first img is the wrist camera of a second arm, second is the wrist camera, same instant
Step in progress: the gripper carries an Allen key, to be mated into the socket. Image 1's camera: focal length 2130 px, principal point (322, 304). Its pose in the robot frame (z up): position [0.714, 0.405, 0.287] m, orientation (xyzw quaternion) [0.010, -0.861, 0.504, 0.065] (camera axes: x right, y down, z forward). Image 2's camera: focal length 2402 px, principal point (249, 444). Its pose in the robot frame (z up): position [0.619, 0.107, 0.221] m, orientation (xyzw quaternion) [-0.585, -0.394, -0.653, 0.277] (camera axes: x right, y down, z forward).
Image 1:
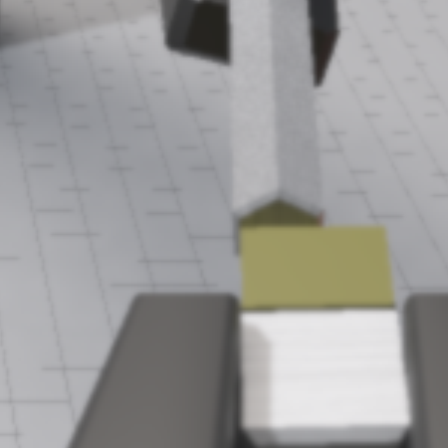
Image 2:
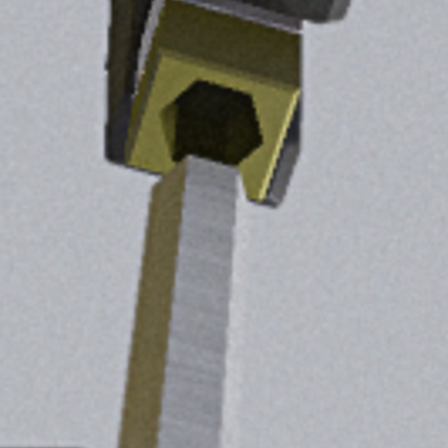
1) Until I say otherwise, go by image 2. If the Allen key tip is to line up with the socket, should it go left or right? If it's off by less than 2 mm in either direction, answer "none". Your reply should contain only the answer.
none

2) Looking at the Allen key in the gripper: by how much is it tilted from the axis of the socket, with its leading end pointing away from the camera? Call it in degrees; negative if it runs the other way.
0

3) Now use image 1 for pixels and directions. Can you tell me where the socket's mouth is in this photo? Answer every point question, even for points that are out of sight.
(313, 290)

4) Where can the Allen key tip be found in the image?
(278, 236)

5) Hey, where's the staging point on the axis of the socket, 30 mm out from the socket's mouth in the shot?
(300, 90)

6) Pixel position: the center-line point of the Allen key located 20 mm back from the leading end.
(272, 106)

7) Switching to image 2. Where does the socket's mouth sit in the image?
(211, 128)

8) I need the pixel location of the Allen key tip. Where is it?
(201, 197)

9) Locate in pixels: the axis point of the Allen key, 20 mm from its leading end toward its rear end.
(188, 335)

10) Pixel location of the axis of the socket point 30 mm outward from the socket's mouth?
(194, 328)

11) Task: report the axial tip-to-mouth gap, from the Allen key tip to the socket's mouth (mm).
7.2

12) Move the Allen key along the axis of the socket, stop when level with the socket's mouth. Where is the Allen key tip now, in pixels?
(205, 154)

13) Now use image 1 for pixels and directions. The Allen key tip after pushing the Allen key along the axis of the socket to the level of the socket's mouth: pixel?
(281, 289)
